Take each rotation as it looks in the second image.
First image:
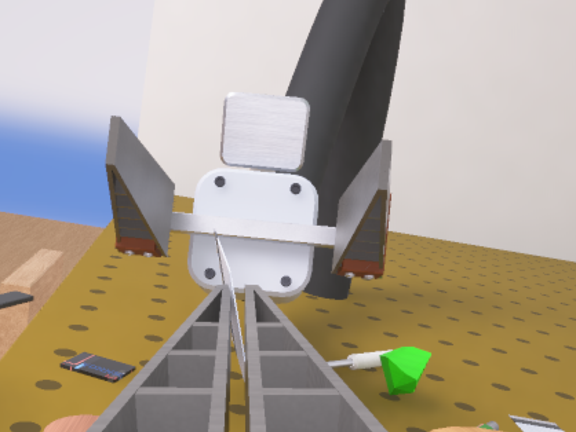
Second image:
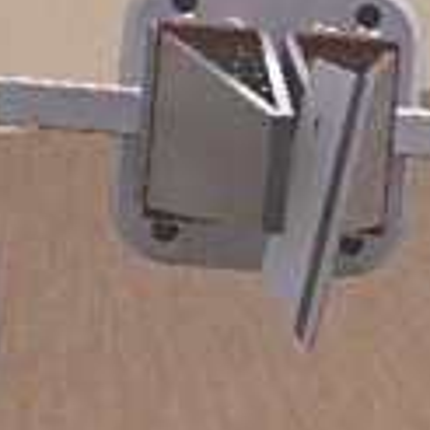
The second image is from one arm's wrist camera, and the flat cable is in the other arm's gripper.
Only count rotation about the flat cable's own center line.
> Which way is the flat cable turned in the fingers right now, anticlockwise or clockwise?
Clockwise

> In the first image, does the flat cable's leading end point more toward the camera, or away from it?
Away

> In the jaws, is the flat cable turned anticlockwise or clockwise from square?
Clockwise
